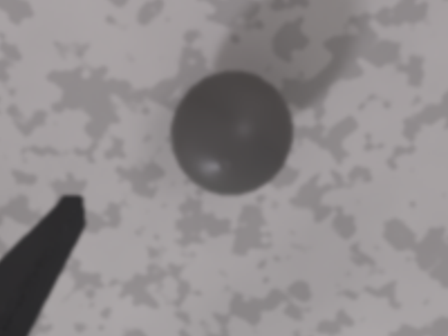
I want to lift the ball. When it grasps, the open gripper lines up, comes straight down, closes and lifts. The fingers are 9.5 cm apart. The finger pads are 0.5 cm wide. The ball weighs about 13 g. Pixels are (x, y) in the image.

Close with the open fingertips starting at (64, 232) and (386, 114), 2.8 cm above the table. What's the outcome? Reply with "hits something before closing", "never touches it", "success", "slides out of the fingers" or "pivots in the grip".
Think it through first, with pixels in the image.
Way in: clear.
The fingers overlap it by 0.6 cm from their tips.
They meet a corner or a slope.
That's too steep for friction to hold.
Answer: slides out of the fingers
